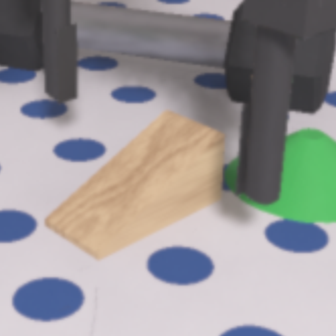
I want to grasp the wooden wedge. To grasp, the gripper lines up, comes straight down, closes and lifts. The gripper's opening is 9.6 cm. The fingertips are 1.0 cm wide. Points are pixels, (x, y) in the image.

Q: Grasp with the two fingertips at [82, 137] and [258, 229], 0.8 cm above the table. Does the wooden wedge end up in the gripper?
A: Yes.
